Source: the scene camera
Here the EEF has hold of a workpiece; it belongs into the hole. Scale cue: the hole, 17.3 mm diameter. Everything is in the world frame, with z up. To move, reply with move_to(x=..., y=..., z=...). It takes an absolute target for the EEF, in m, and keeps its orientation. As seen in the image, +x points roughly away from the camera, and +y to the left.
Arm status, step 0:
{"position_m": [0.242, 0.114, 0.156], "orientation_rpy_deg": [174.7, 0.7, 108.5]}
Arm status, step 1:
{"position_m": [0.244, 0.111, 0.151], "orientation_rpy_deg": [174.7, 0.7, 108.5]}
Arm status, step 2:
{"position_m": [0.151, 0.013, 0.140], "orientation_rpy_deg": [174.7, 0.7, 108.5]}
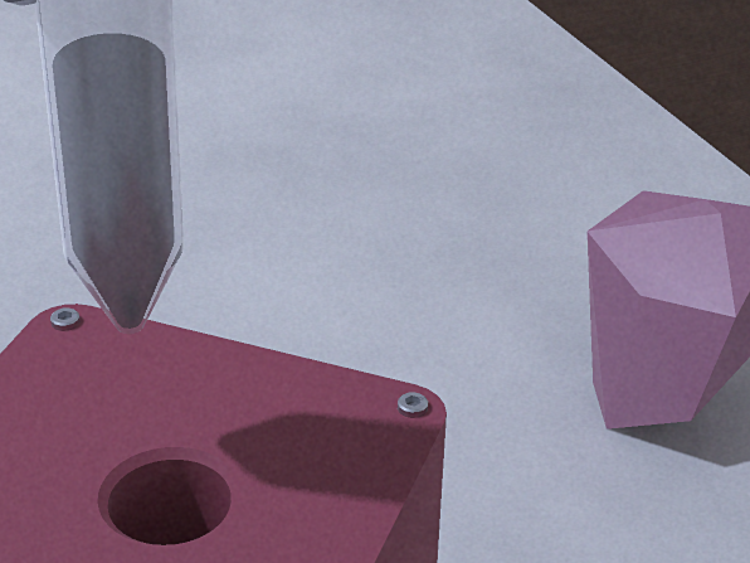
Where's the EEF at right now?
[0.151, 0.013, 0.140]

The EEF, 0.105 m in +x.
move_to(x=0.256, y=0.013, z=0.140)
